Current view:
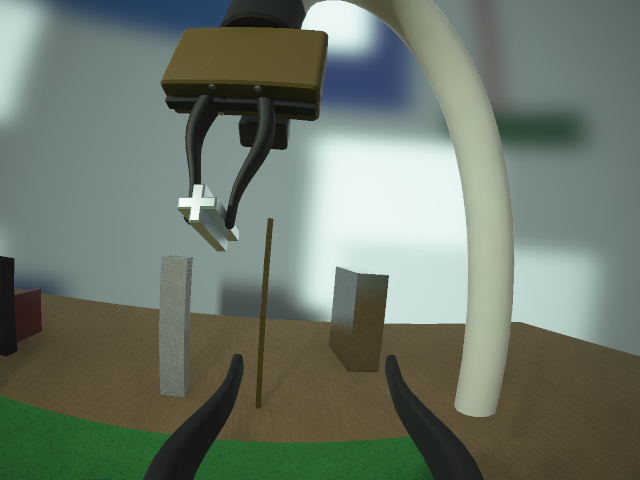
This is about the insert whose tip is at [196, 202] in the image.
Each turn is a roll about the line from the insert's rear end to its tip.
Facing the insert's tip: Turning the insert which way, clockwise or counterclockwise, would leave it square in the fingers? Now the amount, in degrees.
Clockwise, 6°
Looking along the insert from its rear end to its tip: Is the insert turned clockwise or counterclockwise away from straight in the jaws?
Clockwise
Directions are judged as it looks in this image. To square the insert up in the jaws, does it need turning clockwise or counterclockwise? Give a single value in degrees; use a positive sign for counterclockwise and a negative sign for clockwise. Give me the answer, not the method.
-6
